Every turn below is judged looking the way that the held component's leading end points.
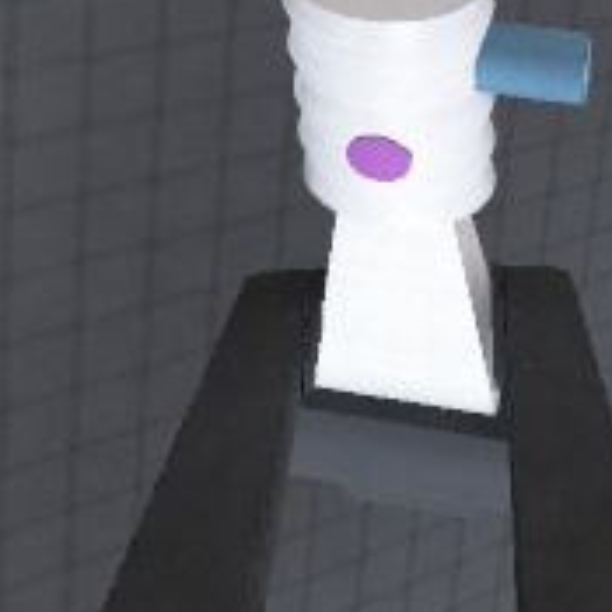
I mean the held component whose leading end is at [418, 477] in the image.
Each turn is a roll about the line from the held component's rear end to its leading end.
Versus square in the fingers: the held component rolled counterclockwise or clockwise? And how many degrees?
11 degrees clockwise
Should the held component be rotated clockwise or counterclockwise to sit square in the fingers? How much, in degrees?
11 degrees counterclockwise
